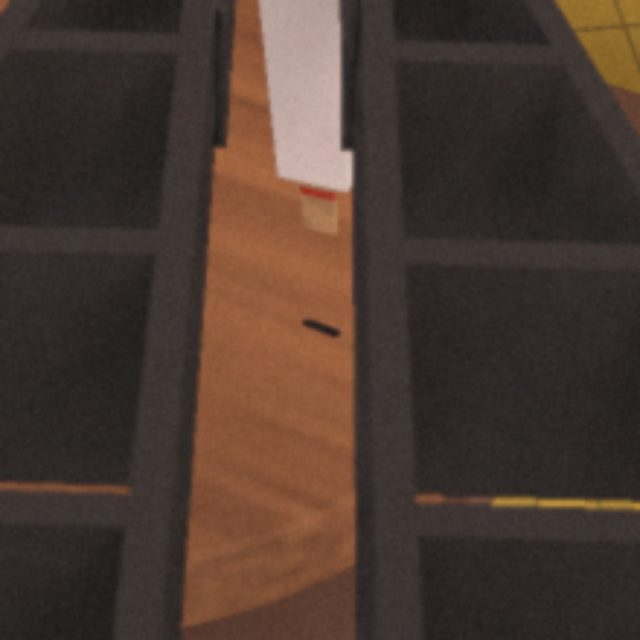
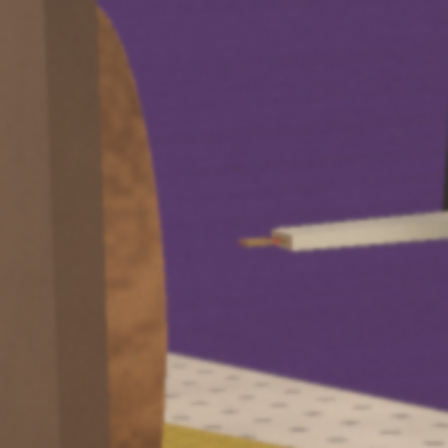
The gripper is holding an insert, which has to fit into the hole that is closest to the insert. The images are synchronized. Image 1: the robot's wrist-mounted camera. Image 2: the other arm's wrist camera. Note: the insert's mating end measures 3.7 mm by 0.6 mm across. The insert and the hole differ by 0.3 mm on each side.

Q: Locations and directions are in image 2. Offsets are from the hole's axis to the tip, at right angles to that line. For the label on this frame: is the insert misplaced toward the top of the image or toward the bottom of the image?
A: Top
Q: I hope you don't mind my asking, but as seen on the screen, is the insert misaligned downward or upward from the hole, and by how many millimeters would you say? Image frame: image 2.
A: Upward, 4.0 mm
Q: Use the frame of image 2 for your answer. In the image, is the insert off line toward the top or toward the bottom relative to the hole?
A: Toward the top
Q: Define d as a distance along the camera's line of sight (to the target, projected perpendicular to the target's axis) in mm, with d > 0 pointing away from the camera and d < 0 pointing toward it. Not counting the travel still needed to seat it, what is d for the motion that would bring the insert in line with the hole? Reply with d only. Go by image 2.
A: 1.8
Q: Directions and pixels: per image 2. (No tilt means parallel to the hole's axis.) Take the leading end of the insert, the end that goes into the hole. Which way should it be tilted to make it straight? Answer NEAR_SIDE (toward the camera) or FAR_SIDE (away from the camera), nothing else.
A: FAR_SIDE
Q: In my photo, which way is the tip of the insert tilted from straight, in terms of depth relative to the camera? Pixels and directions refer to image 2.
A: Toward the camera
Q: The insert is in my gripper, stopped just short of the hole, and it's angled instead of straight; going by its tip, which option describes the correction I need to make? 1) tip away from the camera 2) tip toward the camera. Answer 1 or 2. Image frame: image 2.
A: 1
